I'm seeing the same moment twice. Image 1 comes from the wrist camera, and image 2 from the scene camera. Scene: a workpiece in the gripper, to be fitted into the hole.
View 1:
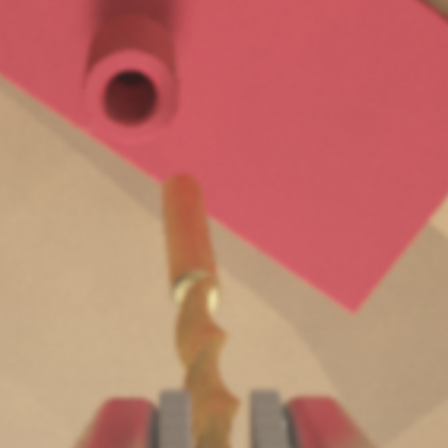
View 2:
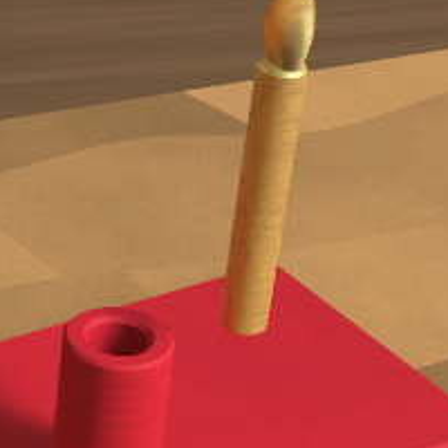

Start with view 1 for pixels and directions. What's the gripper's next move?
Move the workpiece 6 mm left and 12 mm closer to the camera. Then push it straight in.
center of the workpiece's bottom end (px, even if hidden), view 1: (181, 191)
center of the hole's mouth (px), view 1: (130, 96)
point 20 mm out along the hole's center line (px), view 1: (129, 145)
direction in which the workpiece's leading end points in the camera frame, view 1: [-0.03, -0.21, 0.98]
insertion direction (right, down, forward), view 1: [-0.01, -0.22, 0.98]
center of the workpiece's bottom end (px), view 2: (242, 326)
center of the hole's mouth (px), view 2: (118, 335)
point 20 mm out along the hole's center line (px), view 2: (136, 175)
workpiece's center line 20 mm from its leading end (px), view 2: (267, 163)
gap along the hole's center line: 1 mm
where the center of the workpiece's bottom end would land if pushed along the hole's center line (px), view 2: (240, 336)
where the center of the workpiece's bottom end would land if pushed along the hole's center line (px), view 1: (180, 187)
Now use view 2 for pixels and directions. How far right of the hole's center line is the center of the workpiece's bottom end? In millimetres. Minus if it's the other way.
13
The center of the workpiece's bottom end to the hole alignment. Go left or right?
left
